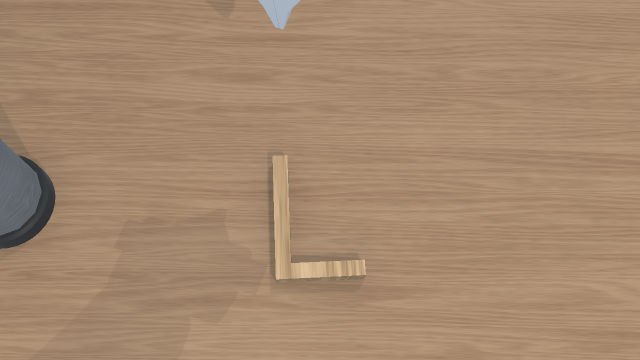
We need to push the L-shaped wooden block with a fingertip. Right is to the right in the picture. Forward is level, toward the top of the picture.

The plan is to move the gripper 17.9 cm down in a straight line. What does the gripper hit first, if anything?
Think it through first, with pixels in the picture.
Path of the gripper's tip: (283, 20) to (290, 124)
Height above the table: 17.4 cm to -0.5 cm
After 17.5 cm, a finger hits the table at (290, 116).
Answer: The table
